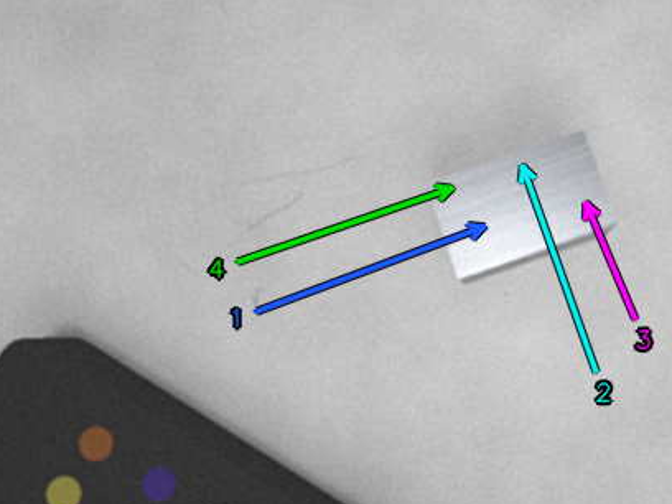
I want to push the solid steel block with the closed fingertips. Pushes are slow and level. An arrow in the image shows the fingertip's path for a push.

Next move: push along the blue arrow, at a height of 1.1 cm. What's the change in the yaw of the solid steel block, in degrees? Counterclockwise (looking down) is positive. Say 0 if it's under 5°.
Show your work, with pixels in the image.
The push goes from (257, 311) to (483, 226).
In the image, it goes mostly right.
The center of mass is at (521, 211).
The push's line passes through the center of mass.
Pushing right, through the center of mass, slides it with almost no turn.
Answer: 0
